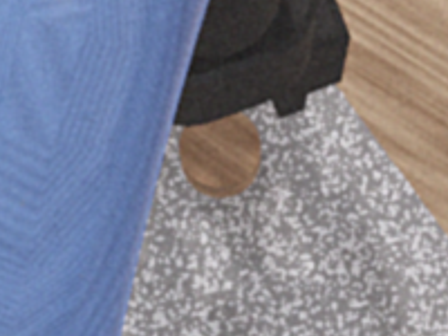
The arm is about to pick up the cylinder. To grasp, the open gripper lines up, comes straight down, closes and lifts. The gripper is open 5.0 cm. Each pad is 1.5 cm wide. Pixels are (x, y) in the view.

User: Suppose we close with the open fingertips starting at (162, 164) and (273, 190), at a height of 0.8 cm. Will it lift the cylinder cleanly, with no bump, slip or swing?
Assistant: Yes
